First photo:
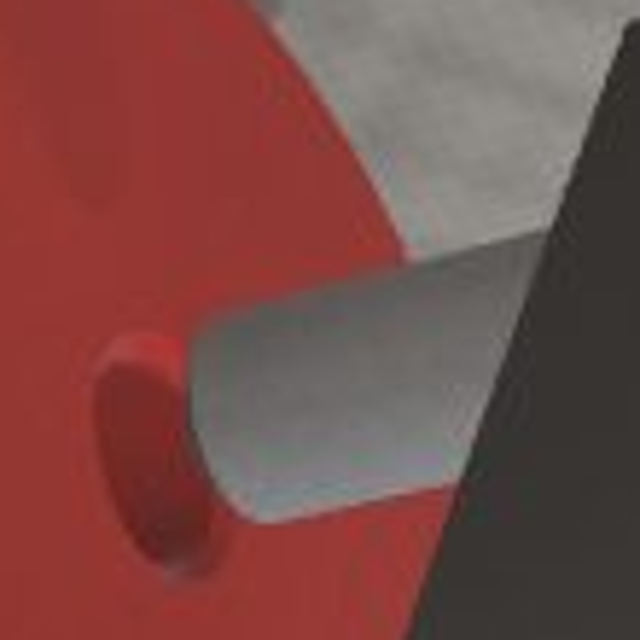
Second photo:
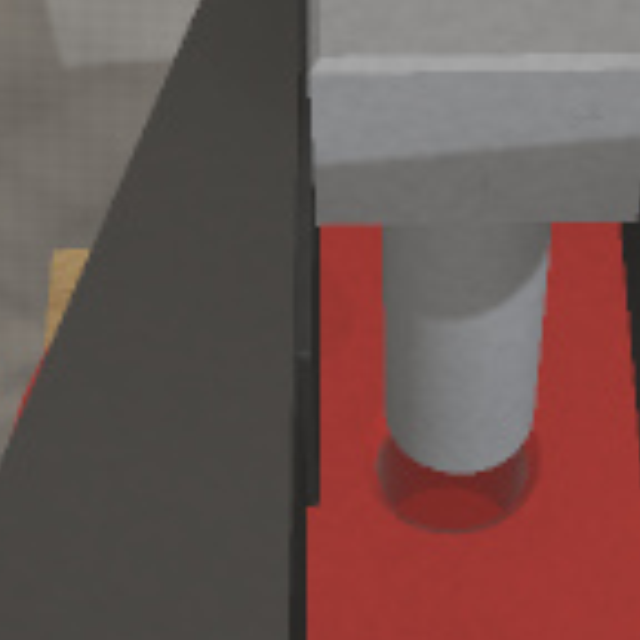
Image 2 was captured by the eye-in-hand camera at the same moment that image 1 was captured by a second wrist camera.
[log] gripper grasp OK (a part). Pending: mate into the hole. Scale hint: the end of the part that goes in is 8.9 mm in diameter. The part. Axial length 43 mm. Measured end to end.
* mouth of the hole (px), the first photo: (168, 456)
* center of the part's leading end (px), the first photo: (227, 422)
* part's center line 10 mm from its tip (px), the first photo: (437, 371)
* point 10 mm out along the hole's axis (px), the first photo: (376, 398)
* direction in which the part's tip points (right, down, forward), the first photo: [-0.92, 0.22, 0.33]
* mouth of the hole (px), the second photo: (452, 457)
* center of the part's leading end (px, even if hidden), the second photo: (458, 417)
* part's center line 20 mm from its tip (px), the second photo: (466, 227)
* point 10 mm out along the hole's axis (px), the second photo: (455, 366)
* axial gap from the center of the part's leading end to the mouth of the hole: 2.5 mm
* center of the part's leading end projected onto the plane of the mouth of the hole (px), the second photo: (458, 438)
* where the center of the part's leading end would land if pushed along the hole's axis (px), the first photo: (177, 436)
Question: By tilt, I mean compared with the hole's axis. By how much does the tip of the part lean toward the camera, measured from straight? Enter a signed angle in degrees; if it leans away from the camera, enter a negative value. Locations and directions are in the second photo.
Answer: -2°
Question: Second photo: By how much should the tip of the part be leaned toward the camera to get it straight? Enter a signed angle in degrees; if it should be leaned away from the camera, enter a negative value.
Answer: 2°
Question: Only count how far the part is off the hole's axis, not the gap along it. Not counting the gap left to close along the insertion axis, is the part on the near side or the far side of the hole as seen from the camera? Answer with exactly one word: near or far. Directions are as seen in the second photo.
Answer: far
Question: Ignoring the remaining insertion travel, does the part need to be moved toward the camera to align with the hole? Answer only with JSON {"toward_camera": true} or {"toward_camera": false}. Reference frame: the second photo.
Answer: {"toward_camera": true}
